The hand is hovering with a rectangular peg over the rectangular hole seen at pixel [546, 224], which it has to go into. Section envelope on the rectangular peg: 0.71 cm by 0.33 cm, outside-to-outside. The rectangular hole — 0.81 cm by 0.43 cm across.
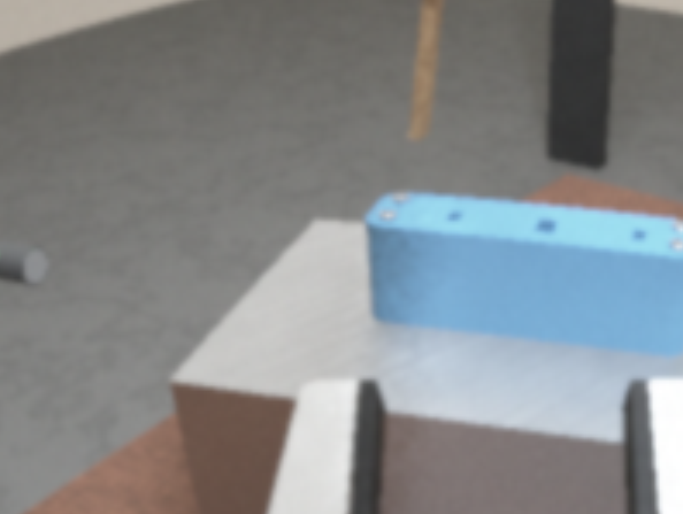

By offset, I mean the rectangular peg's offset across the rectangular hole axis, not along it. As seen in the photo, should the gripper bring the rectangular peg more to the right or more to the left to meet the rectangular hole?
It should bring it more to the right.
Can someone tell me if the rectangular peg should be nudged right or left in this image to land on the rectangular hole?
It should be nudged right.
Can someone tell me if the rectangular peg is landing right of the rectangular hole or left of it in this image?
It's landing left of it.
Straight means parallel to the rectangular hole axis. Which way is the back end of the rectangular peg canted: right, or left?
It's canted right.
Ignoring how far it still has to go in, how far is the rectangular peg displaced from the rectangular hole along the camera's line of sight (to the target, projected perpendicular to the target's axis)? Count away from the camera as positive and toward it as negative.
+26.0 mm
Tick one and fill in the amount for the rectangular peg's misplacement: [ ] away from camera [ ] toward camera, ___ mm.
Away from camera, 26.0 mm
